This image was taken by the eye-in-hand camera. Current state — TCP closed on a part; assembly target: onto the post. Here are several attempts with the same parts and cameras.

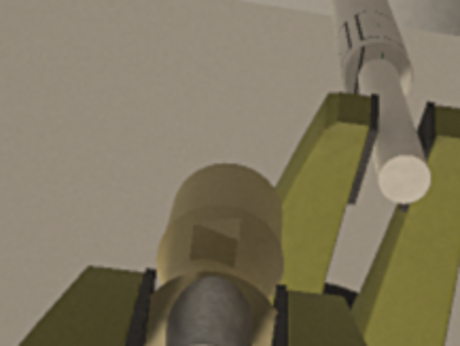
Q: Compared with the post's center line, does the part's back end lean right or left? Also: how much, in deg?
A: 0°
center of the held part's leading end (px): [227, 213]
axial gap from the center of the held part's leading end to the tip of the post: 5 mm

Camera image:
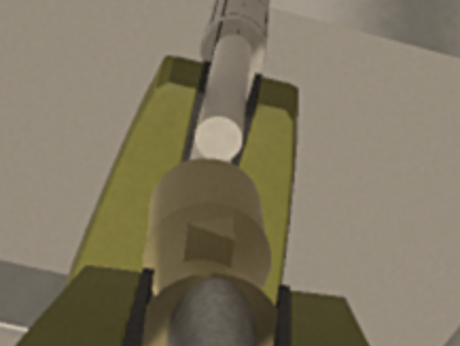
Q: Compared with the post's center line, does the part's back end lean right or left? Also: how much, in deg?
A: 5° right
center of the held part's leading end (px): [205, 208]
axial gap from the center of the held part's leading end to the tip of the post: 22 mm

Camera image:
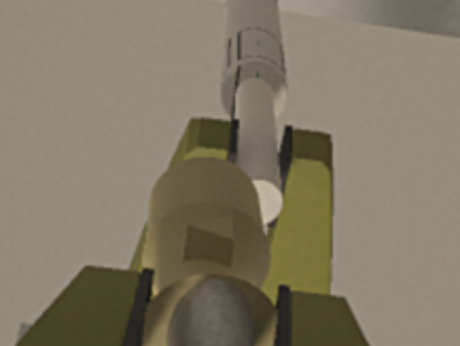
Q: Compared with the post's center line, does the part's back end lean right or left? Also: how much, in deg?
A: 3° right
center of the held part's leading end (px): [204, 206]
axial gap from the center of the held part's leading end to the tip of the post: 12 mm

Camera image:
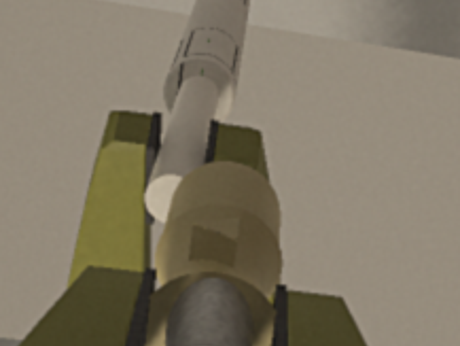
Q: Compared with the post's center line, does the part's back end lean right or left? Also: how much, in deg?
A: 0°
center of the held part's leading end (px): [225, 212]
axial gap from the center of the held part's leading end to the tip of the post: 1 mm

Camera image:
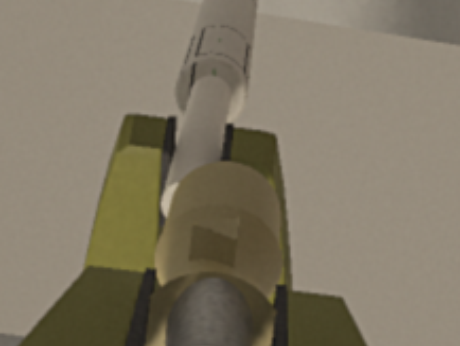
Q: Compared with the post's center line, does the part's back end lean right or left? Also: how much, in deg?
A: 0°
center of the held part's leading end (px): [225, 212]
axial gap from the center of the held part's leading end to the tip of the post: 1 mm

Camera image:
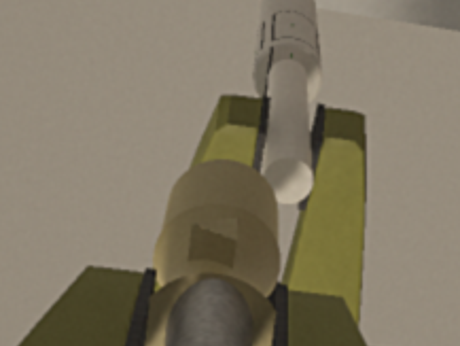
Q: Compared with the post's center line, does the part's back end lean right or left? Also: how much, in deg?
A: 1° right
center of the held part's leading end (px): [222, 209]
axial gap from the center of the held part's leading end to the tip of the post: 9 mm
